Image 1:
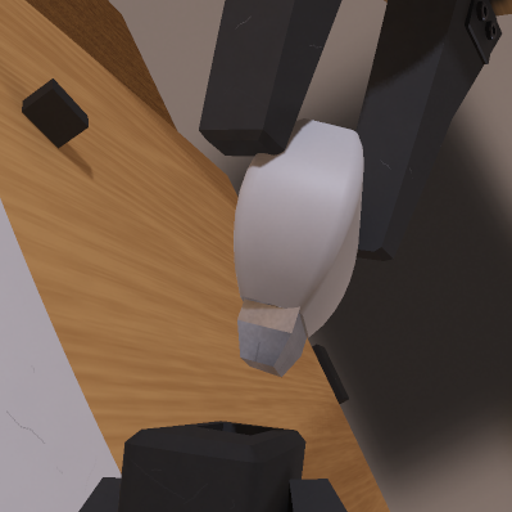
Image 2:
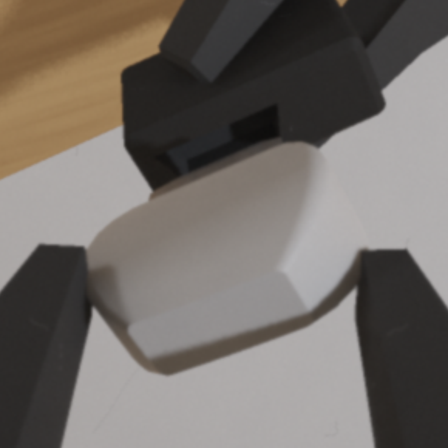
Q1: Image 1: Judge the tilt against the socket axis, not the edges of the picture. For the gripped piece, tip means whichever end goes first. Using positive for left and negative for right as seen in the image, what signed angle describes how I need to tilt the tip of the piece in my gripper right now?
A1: -12°
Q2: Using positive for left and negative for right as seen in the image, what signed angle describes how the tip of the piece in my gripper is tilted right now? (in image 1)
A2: 12°
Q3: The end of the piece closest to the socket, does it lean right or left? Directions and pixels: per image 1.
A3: It leans left.
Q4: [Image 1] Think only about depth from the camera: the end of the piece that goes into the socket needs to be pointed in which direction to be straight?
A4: Away from the camera
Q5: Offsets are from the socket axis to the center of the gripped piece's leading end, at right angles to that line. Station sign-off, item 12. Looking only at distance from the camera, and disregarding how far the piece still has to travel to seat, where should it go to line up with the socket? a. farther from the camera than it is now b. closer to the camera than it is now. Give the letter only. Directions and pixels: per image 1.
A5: a
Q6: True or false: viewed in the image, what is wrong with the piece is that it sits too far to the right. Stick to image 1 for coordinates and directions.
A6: True
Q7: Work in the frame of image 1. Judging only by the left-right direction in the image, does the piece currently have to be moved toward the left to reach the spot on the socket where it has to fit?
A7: Yes
